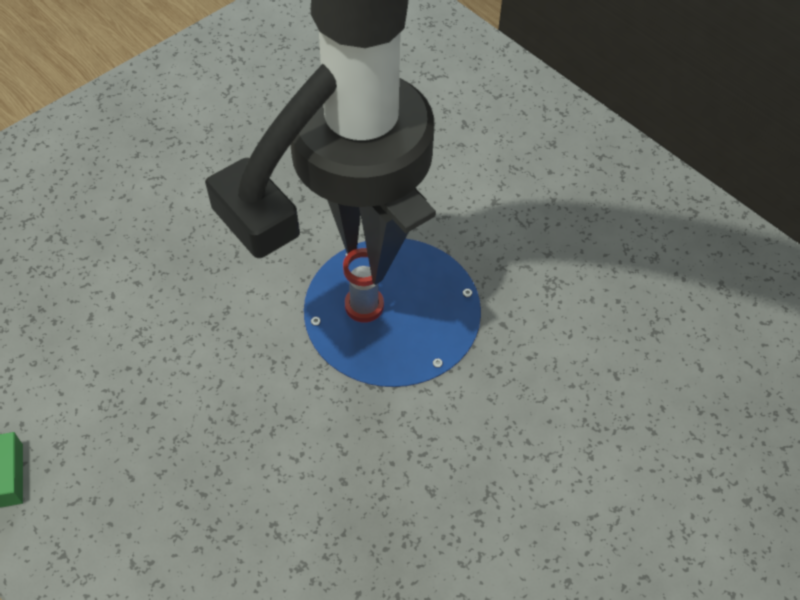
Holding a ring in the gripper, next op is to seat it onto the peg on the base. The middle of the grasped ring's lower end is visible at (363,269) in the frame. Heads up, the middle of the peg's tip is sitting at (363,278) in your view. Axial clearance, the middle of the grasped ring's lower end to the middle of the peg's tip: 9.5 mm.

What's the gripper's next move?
It's lined up and straight, so guide it straight on.
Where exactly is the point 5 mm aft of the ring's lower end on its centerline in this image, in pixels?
(363,265)
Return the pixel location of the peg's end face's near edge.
(363,290)
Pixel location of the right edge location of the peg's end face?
(378,277)
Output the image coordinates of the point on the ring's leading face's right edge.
(384,269)
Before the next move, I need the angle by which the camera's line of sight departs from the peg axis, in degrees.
34.9°
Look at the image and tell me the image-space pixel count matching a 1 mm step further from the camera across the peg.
1.2
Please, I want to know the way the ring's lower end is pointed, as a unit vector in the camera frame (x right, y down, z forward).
[-0.02, 0.55, 0.83]
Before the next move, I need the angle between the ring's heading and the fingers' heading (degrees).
0.0°
